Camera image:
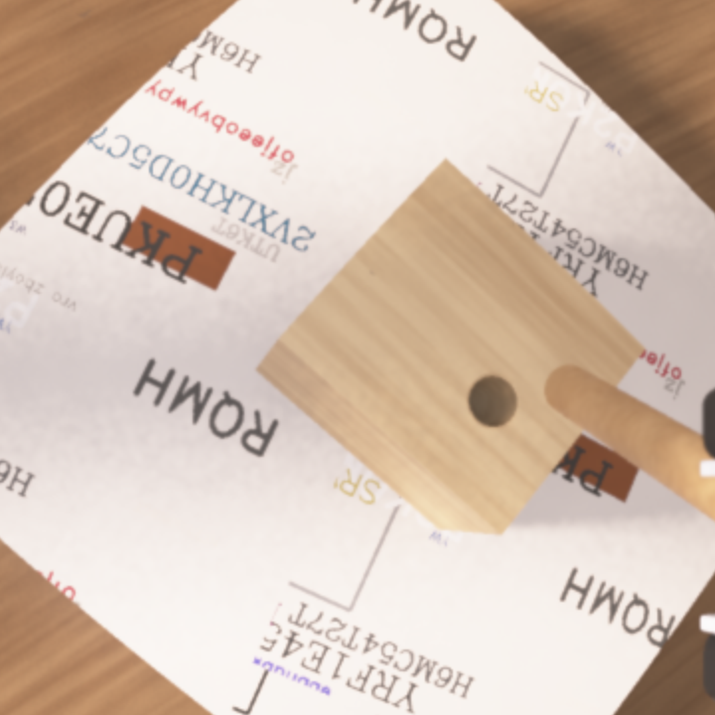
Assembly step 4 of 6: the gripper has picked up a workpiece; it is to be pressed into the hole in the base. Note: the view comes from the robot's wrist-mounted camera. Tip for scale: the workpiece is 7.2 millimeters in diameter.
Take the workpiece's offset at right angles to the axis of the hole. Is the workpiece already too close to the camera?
No
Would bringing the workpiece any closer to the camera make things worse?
No
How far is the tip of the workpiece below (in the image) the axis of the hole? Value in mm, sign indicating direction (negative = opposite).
+1.2
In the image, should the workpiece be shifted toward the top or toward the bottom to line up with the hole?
Toward the top
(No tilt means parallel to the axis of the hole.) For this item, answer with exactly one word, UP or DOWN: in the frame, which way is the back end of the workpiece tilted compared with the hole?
DOWN
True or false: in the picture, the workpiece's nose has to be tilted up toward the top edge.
False
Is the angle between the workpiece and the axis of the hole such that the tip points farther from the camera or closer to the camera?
Farther
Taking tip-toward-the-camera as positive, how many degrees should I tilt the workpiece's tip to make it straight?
6.6 degrees
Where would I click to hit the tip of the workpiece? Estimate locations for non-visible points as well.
(567,388)
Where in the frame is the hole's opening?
(494,401)
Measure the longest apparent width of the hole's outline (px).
52 px
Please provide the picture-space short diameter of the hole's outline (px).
48 px
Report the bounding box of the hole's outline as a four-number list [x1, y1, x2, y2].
[469, 375, 518, 426]
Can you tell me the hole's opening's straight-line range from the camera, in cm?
16.8 cm
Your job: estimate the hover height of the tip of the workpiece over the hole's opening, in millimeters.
28.6 mm
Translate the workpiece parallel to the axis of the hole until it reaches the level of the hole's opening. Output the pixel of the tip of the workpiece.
(499,406)
